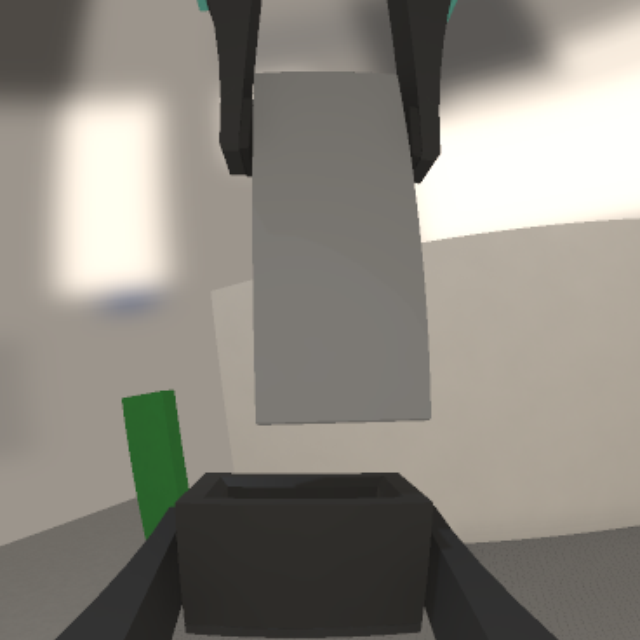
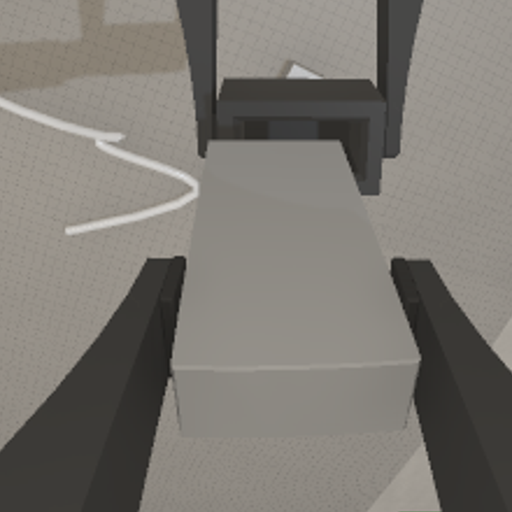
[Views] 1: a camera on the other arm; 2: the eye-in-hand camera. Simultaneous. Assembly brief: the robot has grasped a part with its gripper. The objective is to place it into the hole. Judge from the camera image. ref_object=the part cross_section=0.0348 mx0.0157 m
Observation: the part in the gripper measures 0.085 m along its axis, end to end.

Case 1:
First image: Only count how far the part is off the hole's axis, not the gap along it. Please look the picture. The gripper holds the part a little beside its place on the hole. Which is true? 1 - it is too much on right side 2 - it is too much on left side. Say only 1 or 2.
1

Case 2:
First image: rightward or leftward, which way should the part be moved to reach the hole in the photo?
leftward

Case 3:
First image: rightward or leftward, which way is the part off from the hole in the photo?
rightward

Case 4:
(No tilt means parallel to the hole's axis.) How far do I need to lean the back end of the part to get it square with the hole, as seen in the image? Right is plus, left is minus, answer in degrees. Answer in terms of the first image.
2°

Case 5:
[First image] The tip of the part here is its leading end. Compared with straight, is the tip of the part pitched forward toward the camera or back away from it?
The tip is pitched forward toward the camera.
